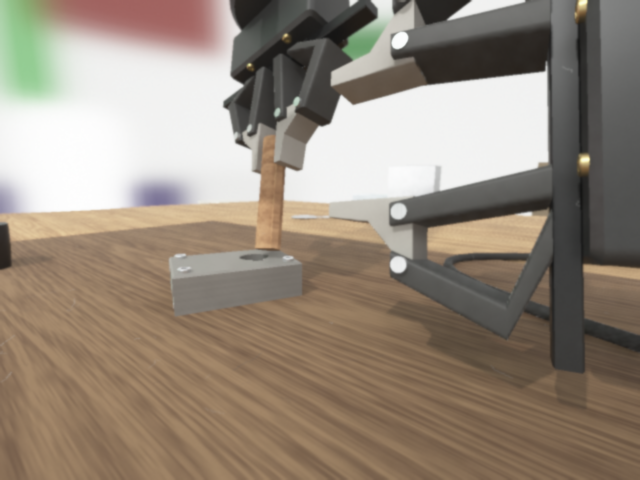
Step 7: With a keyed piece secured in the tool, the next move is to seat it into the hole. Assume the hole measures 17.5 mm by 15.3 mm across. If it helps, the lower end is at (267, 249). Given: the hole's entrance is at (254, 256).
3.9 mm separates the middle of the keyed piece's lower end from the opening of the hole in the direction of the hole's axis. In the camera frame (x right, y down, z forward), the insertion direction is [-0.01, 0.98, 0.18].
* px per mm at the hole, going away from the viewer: 0.4
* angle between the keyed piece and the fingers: 0°
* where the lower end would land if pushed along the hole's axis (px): (267, 256)
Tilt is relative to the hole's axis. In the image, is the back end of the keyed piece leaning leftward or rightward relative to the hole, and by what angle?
Rightward, 6°
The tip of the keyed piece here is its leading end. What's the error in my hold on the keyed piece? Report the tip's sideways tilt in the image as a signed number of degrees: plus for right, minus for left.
-6°
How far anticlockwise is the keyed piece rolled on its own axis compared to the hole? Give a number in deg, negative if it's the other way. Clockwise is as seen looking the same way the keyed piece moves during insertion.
+4
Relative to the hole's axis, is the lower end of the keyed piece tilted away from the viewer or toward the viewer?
toward
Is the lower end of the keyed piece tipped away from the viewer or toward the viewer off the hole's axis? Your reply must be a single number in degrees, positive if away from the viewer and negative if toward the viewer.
-18
